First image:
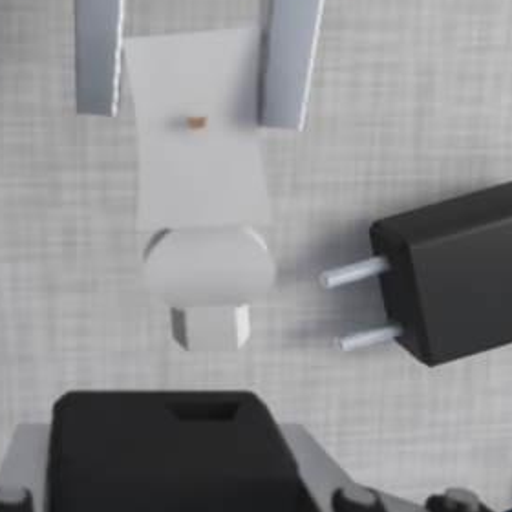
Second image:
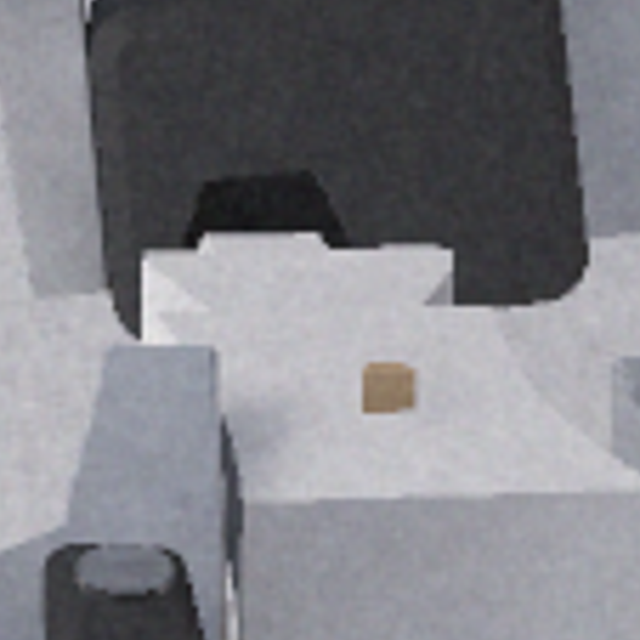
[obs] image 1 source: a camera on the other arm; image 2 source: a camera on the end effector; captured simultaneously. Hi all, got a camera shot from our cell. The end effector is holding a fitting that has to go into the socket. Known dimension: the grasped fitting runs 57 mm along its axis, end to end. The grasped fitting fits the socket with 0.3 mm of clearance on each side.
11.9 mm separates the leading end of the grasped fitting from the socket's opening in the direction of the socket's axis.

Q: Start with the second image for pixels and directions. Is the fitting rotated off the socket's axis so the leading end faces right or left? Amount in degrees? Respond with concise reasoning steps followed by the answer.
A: Leading end at (259, 273)
50 mm back along its center line: (423, 526)
If it were straight, that would be at (347, 538)
The difference has a component of 75.6 px right
At about 17.54 px/mm, that's 75.6 / 17.54 = 4.3 mm
Its tail end leans asin(4.3 / 50) = 5° that way, so its leading end points left
Final answer: 5° left
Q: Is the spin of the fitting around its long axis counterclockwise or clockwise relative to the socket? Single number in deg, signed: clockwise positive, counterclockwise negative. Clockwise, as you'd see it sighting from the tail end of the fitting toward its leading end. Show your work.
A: Across its leading end, its midline runs from (177, 274) to (340, 271)
Matched to the socket, that would run from (177, 284) to (339, 262)
So it's rolled about 6° clockwise
Final answer: +6
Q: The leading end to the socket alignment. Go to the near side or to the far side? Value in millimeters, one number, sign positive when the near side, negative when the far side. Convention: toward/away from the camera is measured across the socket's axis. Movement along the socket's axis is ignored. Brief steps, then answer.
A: The second image: leading end at (259, 273), socket at (261, 217)
The first image: leading end at (212, 345), socket at (203, 410)
Let g be the gap along the axis, d the offset away from the second image's camera, and s the offset to the right in the second image
s ≈ -1.7 mm
In the second image it looks 3.7 mm out along the axis: 0.28 g + 0.96 d + 0.01 s = 3.7
In the first image it looks 11.2 mm out along the axis: 0.9 g + 0.4 d - 0.18 s = 11.2
Solving: g = 11.9 mm, d = 0.4 mm
Final answer: +0.4
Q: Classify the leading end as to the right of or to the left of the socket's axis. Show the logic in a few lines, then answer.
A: Leading end at (259, 273), socket at (261, 217)
Gap along the axis ≈ 11.9 mm
Pushed straight in, it lands at (244, 230)
Its miss has a component of 20.5 px left
Scale that way ≈ 11.95 px/mm
Offset = 20.5 / 11.95 = 1.7 mm
Final answer: left
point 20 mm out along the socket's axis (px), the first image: (205, 303)
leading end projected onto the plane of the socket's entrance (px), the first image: (211, 407)
